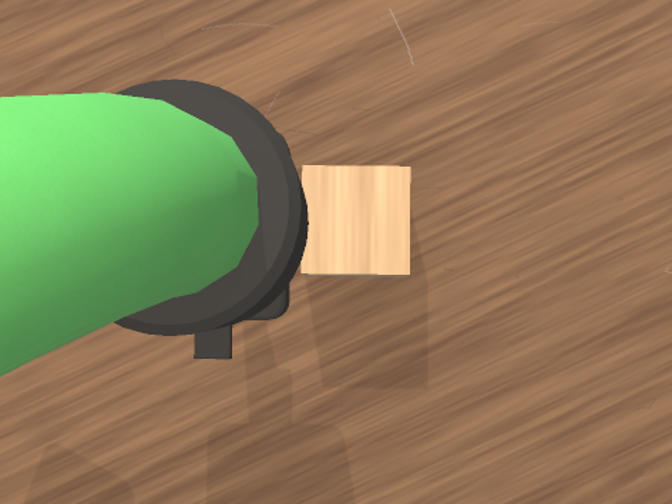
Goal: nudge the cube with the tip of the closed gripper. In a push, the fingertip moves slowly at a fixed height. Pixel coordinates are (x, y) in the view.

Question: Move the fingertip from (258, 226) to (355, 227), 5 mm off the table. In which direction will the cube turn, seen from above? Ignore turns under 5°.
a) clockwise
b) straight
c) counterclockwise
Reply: b
